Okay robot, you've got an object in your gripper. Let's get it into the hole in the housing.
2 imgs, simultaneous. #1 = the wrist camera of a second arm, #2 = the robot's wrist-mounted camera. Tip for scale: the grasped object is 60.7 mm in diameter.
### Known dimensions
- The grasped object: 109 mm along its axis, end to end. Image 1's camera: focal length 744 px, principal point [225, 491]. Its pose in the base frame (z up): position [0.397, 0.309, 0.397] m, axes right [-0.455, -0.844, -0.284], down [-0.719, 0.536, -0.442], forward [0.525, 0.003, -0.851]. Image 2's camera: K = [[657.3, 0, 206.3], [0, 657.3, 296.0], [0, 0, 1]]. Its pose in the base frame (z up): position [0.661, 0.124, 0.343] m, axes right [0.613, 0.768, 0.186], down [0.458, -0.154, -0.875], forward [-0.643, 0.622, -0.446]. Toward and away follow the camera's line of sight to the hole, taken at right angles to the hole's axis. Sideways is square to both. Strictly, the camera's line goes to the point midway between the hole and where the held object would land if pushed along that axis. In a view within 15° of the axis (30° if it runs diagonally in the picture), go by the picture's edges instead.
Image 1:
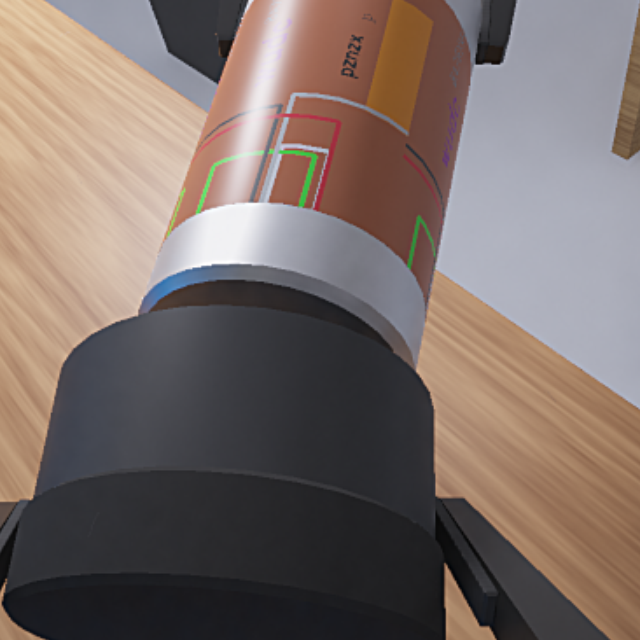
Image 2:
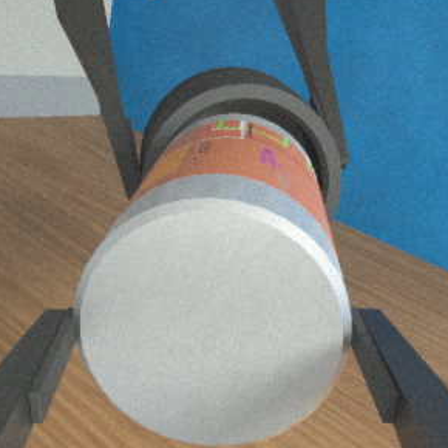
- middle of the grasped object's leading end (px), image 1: [270, 366]
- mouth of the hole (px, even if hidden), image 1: [243, 419]
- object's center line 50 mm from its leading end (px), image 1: [318, 190]
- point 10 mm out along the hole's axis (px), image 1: [247, 378]
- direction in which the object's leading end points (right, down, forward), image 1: [-0.25, 0.90, -0.35]
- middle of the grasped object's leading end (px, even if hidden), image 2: [233, 197]
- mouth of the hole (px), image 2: [242, 188]
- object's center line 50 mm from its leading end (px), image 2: [225, 244]
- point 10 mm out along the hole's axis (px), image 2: [245, 195]
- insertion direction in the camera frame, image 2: [-0.07, -0.42, 0.91]
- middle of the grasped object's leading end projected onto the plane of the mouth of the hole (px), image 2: [230, 188]
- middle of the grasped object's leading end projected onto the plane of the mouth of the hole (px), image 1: [265, 419]

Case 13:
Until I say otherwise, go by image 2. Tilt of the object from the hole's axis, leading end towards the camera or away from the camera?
away

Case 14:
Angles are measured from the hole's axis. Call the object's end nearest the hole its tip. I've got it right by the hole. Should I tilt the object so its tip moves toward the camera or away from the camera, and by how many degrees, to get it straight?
Tip toward the camera, 3.8°

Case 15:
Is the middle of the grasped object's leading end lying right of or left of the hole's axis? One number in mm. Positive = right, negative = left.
-4.3

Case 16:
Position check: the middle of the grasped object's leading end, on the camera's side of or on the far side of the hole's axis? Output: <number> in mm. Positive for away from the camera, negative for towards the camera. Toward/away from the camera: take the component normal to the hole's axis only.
-2.1

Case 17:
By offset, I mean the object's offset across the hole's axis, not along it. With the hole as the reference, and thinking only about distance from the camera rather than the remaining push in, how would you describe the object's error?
Closer to the camera than the target

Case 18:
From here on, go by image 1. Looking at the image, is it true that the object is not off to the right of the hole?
No

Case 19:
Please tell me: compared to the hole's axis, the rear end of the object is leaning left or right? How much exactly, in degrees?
right, 8.8 degrees

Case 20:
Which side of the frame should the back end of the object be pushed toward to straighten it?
Left
